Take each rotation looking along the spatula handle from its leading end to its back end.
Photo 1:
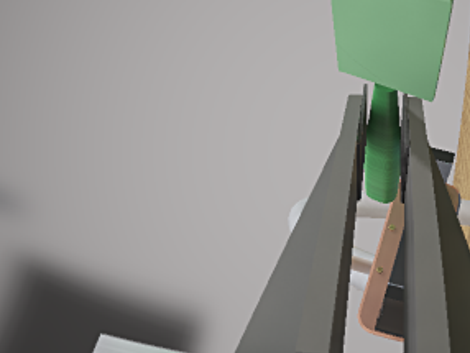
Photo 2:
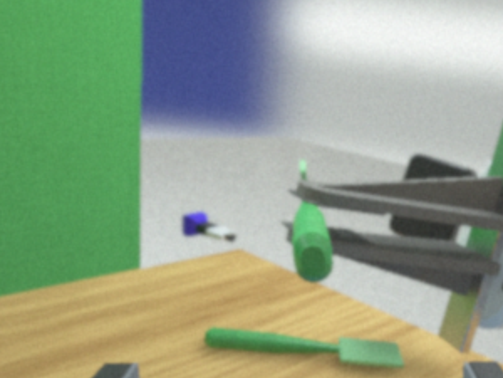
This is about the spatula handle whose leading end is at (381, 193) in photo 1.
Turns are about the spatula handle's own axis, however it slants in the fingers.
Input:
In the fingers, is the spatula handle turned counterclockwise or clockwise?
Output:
counterclockwise
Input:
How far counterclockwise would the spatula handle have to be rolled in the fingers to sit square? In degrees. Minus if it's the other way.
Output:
-20.1
